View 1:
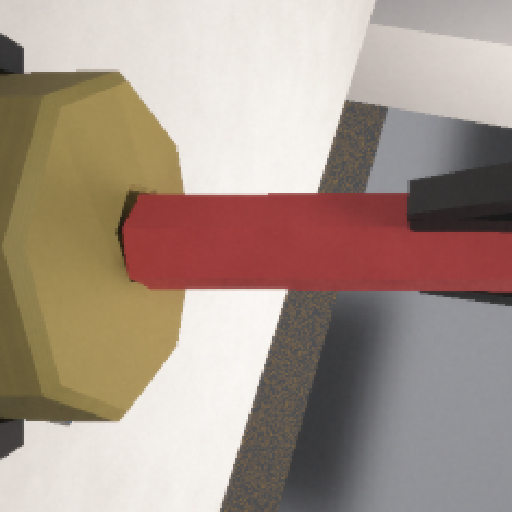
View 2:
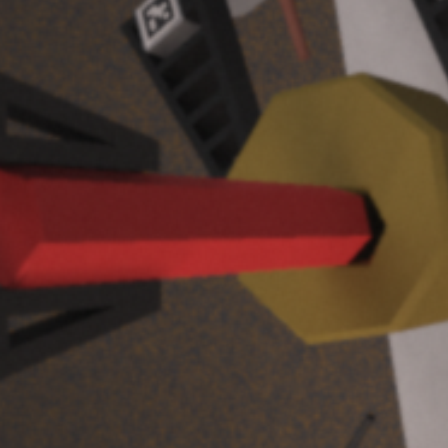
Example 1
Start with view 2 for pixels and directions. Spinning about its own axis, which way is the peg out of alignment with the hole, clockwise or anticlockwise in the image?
It's out clockwise.
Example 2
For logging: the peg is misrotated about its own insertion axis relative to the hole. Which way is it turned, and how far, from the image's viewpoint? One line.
clockwise 17 degrees
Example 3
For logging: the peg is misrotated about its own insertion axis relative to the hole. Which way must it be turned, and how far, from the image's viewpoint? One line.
counterclockwise 17 degrees
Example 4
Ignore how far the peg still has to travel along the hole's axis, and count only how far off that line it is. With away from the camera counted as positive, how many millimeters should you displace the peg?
-2 mm
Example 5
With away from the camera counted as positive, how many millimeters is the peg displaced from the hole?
2 mm
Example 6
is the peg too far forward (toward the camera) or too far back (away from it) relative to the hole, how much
too far back, 2 mm
